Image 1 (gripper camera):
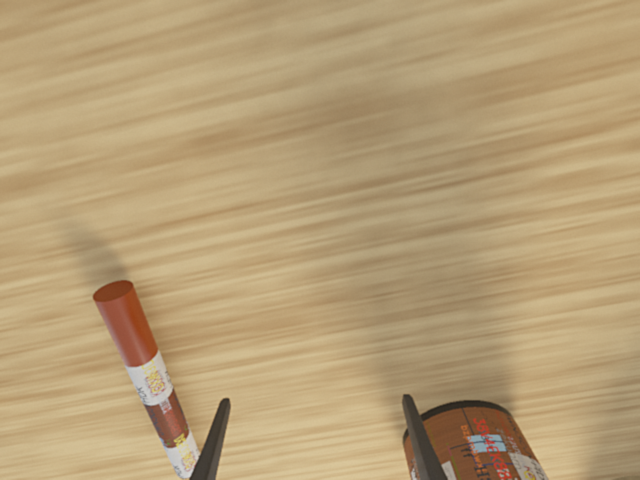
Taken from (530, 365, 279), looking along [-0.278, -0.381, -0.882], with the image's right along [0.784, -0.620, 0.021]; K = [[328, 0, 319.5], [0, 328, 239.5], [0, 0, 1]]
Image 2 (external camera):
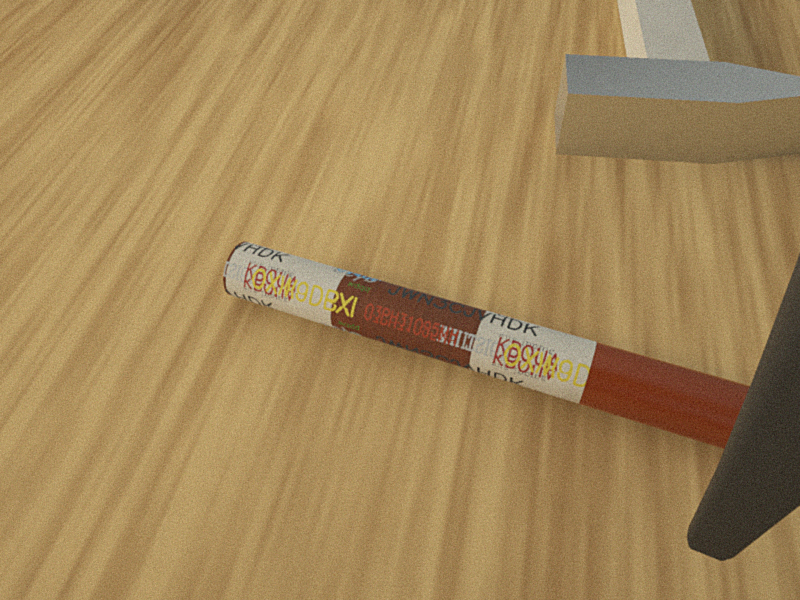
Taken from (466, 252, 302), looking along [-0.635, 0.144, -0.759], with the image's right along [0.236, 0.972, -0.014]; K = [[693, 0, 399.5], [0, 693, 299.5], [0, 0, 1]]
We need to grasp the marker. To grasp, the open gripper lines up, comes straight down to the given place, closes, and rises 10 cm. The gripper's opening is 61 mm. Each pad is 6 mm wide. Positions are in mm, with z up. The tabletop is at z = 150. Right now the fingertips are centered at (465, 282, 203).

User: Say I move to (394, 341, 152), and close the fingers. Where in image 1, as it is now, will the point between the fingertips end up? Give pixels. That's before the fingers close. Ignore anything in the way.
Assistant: (125, 307)

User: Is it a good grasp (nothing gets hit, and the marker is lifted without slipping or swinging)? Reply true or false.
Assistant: true

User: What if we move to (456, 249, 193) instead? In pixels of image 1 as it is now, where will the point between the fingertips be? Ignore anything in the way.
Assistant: (349, 426)

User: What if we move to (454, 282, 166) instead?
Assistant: (297, 338)
